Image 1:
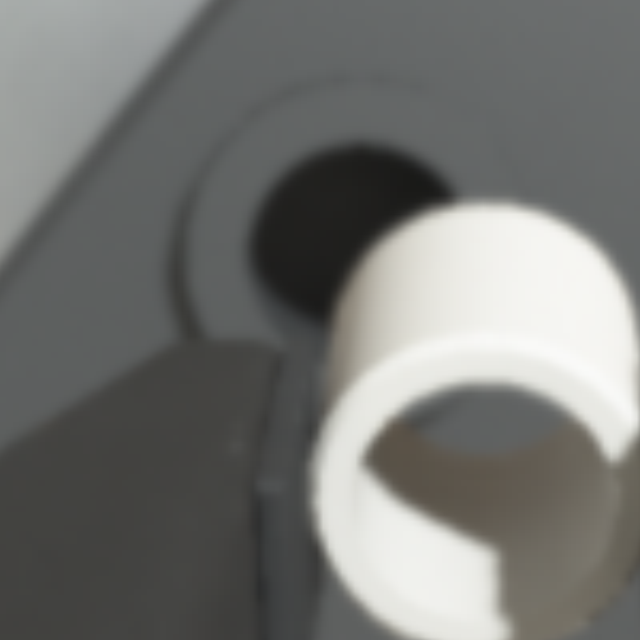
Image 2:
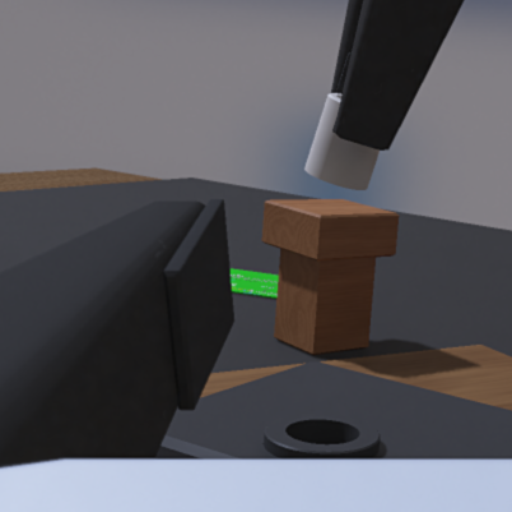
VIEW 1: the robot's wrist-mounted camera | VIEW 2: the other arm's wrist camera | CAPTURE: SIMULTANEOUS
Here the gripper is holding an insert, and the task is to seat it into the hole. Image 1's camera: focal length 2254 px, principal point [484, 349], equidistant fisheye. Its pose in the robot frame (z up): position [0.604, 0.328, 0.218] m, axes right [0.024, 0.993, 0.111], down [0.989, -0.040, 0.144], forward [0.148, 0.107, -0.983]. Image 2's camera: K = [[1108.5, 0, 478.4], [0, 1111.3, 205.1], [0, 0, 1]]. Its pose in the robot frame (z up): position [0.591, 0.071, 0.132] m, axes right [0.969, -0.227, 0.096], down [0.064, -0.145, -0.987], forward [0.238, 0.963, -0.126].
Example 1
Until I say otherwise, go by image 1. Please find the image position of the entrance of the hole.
[360, 256]

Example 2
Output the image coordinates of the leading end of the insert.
[484, 350]

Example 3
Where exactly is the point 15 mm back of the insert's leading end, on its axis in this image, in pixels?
[484, 464]

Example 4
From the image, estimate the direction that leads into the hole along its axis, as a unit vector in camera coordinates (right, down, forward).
[-0.11, -0.14, 0.98]

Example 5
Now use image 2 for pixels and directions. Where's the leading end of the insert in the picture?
[336, 178]

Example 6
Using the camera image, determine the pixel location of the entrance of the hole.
[322, 431]

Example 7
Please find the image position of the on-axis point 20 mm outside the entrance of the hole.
[329, 353]

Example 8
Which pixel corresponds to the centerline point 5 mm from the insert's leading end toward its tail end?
[342, 159]

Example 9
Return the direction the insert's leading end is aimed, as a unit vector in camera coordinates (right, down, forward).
[-0.33, 0.93, 0.18]

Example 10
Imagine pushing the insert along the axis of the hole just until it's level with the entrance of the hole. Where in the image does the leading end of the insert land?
[316, 427]

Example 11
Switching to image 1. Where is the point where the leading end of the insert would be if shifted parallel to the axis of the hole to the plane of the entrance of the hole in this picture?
[397, 237]

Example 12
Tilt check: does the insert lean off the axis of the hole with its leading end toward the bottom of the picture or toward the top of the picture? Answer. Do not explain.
up

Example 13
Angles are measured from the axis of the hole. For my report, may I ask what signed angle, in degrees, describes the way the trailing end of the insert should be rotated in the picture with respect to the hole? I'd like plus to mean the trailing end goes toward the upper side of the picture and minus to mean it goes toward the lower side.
+12.5°

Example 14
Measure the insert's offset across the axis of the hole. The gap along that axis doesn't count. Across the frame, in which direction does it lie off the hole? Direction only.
right

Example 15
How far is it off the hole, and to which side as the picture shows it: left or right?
2.9 mm to the right

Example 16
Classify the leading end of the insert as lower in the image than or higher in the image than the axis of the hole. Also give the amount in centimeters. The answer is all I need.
higher, 0.15 cm

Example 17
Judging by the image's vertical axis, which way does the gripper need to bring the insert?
Down

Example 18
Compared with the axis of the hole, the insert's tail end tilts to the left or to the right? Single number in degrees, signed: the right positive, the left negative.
-6.2

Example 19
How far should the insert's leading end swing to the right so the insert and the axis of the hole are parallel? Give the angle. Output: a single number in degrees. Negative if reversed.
-6.2

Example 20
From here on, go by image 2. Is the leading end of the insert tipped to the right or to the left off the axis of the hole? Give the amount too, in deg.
left, 13.1°

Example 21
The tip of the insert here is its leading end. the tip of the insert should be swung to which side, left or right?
right
